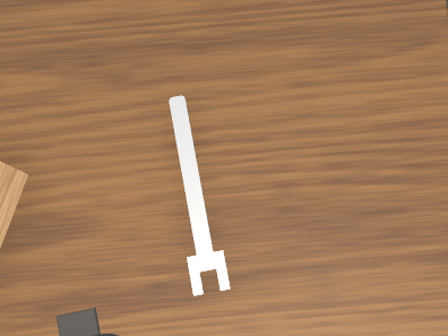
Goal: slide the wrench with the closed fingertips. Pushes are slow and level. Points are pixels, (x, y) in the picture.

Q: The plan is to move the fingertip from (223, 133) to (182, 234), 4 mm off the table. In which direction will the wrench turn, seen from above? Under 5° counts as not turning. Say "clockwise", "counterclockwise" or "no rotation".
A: no rotation
